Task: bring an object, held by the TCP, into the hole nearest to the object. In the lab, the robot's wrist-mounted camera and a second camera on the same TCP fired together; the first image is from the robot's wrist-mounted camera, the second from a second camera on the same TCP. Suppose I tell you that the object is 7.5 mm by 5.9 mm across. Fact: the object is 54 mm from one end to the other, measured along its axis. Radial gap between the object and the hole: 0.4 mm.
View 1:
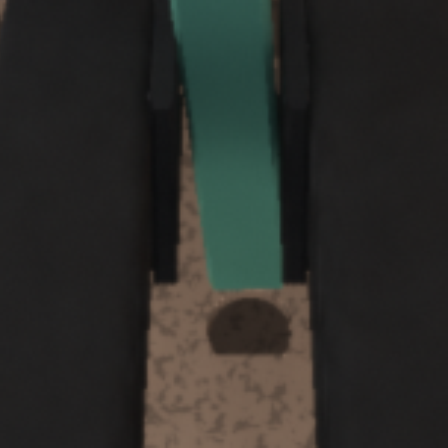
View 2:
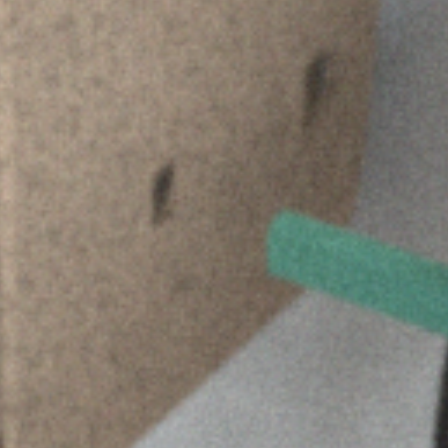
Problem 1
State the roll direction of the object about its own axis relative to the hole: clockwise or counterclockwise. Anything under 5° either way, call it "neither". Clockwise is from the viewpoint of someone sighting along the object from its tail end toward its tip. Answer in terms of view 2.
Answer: neither

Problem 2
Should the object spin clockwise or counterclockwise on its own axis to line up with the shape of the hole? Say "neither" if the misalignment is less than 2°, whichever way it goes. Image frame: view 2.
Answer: neither

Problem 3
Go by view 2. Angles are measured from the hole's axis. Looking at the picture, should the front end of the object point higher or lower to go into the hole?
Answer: higher

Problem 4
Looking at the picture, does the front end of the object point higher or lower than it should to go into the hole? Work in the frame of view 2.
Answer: lower

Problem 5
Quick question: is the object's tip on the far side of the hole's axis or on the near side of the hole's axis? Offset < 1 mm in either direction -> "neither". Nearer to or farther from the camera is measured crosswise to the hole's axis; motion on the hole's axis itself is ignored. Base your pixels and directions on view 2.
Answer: neither
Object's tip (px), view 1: [247, 267]
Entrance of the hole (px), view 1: [249, 329]
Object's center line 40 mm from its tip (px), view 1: [224, 42]
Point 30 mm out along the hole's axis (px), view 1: [245, 193]
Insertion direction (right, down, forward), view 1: [0.02, 0.63, 0.78]
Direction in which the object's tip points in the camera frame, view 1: [0.05, 0.64, 0.77]
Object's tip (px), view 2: [277, 241]
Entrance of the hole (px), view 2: [166, 193]
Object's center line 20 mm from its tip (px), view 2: [429, 294]
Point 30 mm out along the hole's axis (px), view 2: [382, 277]
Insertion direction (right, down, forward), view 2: [-0.90, -0.30, 0.31]
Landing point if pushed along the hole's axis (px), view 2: [162, 196]
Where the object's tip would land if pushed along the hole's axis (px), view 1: [250, 337]
